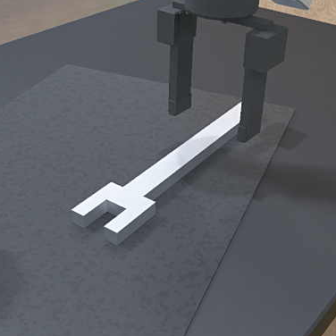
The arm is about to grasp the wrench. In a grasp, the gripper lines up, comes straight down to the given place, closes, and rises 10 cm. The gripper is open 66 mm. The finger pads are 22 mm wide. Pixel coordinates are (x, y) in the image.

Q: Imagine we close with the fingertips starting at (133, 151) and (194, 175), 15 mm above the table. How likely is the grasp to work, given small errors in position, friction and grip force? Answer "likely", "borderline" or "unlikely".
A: unlikely
